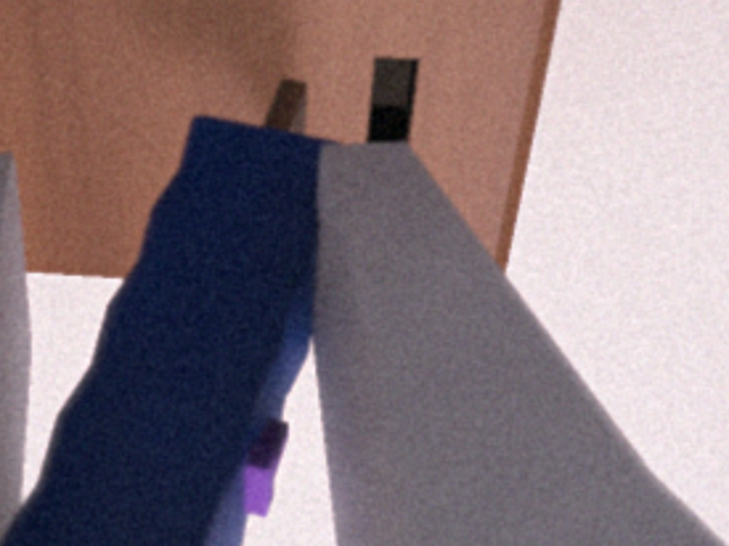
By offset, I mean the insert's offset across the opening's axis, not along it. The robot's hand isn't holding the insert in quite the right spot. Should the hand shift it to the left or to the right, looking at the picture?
It should shift it to the right.
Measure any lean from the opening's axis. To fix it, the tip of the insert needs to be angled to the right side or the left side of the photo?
It needs to be angled to the left side.
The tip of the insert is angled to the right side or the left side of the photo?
It is angled to the right side.
